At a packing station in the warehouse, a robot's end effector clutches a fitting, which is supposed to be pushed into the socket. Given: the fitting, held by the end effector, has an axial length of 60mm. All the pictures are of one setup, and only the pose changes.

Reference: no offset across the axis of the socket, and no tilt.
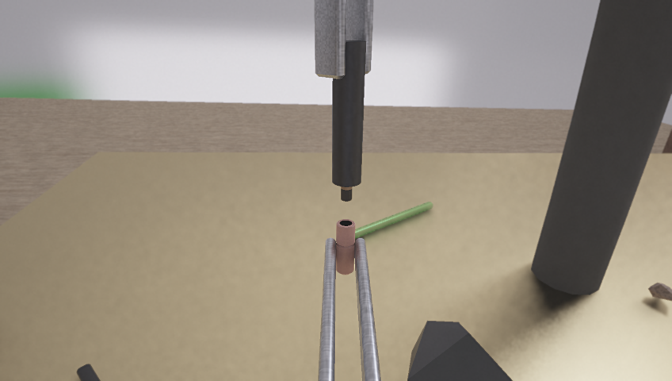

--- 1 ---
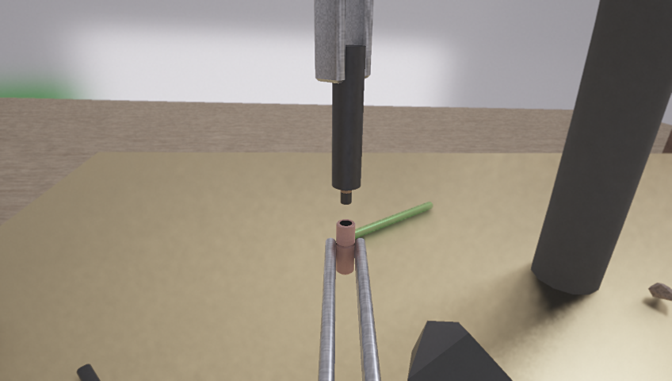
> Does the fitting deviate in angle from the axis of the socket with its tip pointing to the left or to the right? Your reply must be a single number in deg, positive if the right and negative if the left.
-0.1
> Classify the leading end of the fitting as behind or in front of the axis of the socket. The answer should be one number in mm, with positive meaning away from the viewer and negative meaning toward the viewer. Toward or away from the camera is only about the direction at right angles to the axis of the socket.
0
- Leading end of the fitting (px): [345, 202]
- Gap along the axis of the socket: 9 mm

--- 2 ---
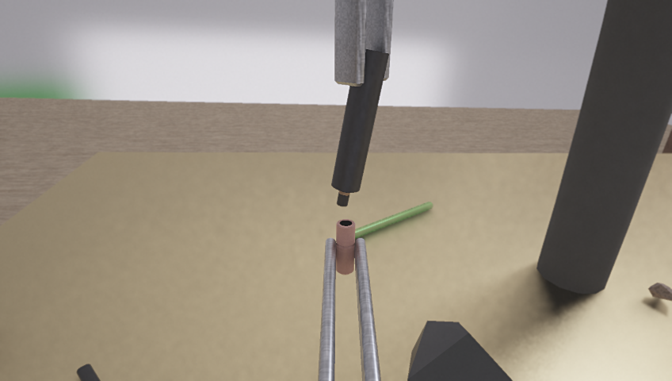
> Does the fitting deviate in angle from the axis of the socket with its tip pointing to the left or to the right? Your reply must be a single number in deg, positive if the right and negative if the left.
-9.7
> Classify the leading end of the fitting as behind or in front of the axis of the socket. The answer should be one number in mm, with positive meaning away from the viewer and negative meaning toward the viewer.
0
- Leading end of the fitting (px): [342, 204]
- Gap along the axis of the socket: 9 mm

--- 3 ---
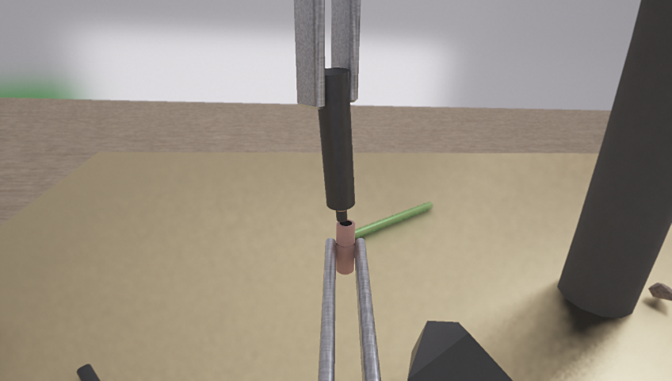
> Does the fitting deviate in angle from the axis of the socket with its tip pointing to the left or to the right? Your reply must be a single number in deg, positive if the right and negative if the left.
+4.0
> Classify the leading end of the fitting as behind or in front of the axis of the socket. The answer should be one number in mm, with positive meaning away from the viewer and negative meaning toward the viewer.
-1
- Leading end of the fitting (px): [341, 219]
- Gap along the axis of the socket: 2 mm

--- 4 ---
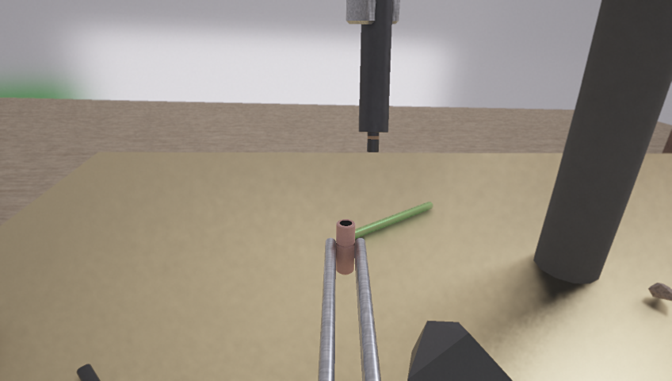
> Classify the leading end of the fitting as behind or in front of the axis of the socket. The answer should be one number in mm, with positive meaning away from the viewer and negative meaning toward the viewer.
+4
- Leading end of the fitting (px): [372, 152]
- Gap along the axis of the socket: 30 mm

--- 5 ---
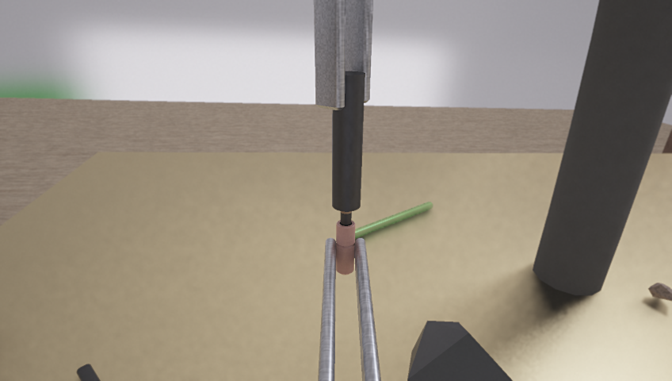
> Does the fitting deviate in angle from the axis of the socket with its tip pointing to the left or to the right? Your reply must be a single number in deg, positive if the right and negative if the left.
0.0
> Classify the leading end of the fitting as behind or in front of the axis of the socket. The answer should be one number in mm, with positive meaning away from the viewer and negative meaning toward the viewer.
0
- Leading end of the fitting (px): [345, 222]
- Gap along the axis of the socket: 0 mm
